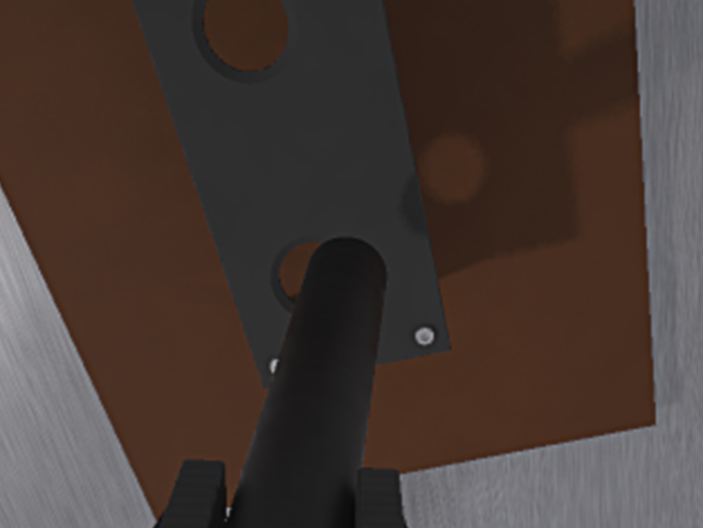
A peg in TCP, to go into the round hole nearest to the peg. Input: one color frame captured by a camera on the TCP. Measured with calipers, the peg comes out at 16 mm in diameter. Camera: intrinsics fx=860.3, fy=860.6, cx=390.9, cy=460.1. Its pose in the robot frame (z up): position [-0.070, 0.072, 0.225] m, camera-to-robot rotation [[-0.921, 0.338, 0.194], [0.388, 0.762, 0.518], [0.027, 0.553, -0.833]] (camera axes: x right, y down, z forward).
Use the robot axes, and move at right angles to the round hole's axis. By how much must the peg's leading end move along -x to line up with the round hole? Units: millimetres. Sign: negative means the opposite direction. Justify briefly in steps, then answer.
Move right ≈ -6.7 mm, along [-0.87, 0.49, 0.00]
Move farther from the camera ≈ 9.4 mm, along [0.49, 0.87, 0.00]
x: -6.7 × -0.87 + 9.4 × 0.49 = 10.4 mm
So: -10.4
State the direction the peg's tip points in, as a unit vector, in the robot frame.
[-0.09, -0.01, -1.00]
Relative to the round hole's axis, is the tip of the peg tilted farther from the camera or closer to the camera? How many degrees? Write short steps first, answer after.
Tip at (348, 271)
50 mm back along its center line: (318, 404)
If it were straight, that would be at (343, 392)
The difference has a component of 14.4 px farther from the camera
At about 5.7 px/mm, that's 14.4 / 5.7 = 2.5 mm
Its back end leans asin(2.5 / 50) = 3° that way, so its tip points closer to the camera
So: Closer, 3°
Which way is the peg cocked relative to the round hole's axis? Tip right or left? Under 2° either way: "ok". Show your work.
Tip at (348, 271)
50 mm back along its center line: (318, 404)
If it were straight, that would be at (343, 392)
The difference has a component of 23.8 px left
At about 6.55 px/mm, that's 23.8 / 6.55 = 3.6 mm
Its back end leans asin(3.6 / 50) = 4° that way, so its tip points right
So: Right
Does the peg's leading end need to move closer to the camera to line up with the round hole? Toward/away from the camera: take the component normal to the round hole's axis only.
No
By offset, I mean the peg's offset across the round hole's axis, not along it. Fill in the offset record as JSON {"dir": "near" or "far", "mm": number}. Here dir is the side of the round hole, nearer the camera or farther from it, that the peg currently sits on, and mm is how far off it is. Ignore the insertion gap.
{"dir": "near", "mm": 9.4}
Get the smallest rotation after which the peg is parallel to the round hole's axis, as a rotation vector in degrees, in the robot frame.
[0, -5, 0]
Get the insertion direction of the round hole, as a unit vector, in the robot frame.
[0.00, 0.00, -1.00]
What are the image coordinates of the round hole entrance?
(315, 279)
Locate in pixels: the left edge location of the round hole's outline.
(278, 276)
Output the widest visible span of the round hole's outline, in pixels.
74 px
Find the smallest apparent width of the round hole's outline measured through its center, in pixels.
69 px
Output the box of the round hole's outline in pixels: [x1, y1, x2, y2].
[278, 244, 351, 313]
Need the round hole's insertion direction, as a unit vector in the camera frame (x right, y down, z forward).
[-0.03, -0.55, 0.83]
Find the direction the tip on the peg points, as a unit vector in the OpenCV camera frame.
[0.05, -0.59, 0.81]
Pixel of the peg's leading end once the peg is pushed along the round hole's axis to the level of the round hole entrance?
(349, 242)
